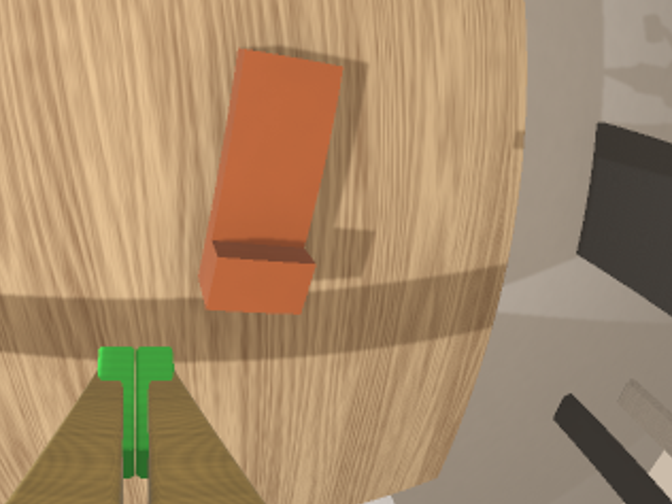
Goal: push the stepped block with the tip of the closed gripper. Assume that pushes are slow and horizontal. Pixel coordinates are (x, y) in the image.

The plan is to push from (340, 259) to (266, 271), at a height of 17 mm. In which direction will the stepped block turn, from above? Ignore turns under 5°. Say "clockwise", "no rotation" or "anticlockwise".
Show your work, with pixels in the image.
In the image, it goes mostly left.
The center of mass is at (266, 202). Projected to the push's height, it's at (269, 205).
The push's line passes below the center of mass.
Pushing left, below the center of mass, turns it clockwise.
Answer: clockwise
